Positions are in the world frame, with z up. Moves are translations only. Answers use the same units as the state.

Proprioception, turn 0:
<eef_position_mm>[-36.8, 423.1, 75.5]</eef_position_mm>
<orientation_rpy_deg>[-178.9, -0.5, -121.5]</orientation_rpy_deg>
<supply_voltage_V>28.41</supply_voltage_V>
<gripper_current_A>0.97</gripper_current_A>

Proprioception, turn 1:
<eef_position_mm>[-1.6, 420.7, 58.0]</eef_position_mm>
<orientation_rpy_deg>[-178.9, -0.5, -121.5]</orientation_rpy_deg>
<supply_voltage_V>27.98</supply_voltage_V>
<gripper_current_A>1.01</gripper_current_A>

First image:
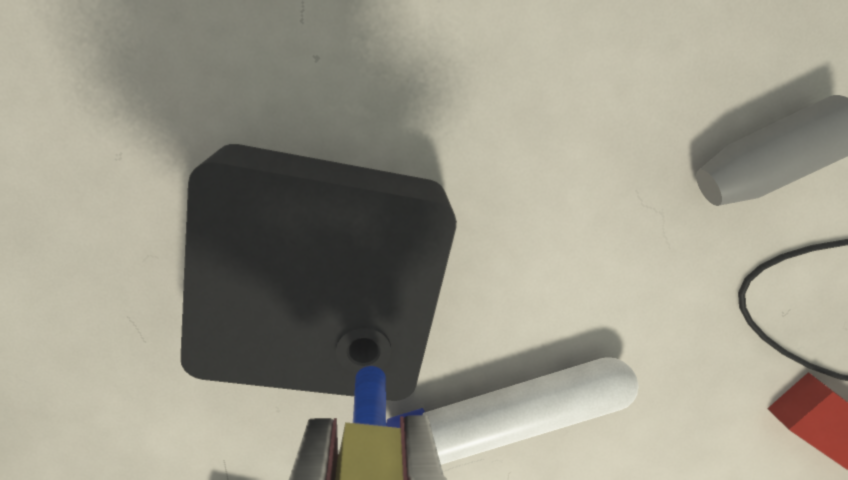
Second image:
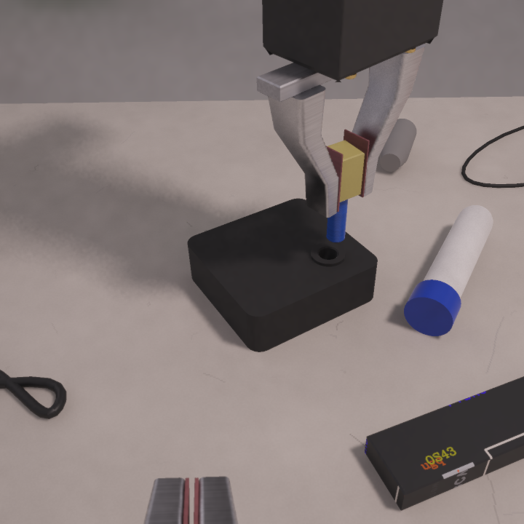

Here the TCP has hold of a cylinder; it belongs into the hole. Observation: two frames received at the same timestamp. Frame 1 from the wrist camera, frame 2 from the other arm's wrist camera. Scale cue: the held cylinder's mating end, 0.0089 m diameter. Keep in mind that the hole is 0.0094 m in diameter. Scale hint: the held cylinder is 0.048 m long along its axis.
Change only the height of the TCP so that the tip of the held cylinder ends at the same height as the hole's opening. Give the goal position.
[-1.6, 420.7, 48.4]
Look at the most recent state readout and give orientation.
[-178.9, -0.5, -121.5]
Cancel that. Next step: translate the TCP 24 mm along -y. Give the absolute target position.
[-1.6, 396.7, 58.0]
